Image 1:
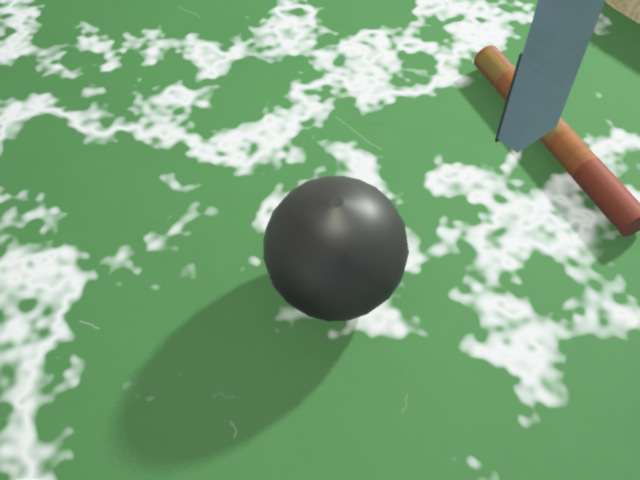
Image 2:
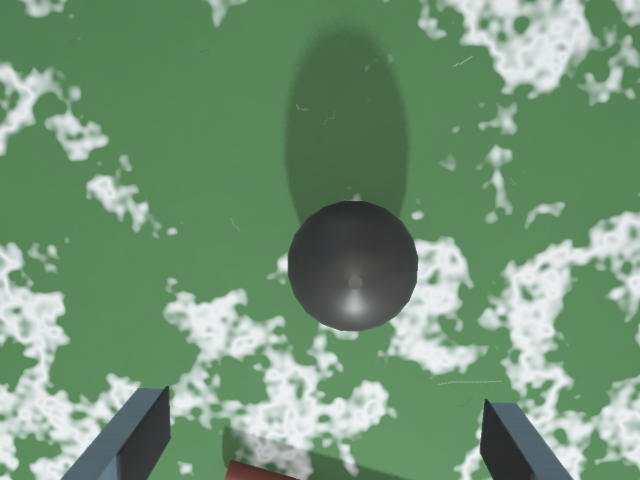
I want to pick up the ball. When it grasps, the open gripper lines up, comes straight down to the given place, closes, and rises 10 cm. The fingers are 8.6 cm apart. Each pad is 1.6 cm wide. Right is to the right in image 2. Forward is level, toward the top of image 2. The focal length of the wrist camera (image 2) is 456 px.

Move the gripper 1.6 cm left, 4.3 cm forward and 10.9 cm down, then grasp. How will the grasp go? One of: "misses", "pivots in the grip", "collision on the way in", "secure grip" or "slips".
collision on the way in

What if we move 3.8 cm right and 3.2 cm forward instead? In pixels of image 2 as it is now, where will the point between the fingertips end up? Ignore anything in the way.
[471, 307]

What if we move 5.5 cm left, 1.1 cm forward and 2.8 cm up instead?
[63, 440]
